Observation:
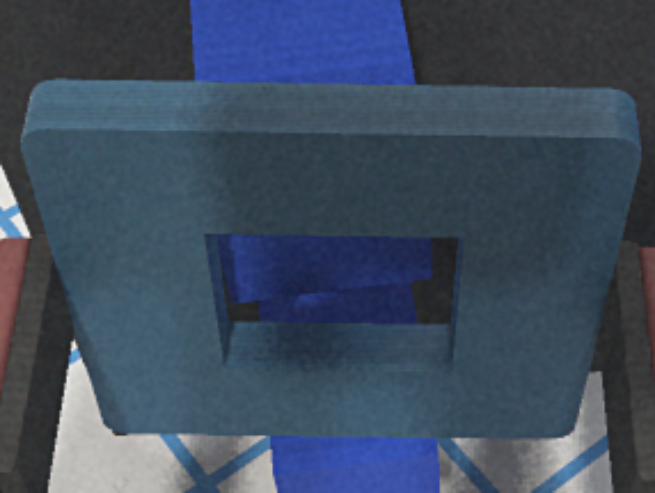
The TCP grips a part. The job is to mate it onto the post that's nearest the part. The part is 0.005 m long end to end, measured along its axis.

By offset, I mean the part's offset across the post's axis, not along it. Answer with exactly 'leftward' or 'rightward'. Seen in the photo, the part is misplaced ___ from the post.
rightward
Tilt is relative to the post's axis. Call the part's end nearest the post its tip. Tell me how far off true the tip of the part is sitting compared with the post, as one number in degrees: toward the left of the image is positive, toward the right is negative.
-8°
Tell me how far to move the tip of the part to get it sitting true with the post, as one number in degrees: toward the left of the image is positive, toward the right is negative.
8°
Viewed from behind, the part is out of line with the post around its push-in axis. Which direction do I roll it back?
Counterclockwise
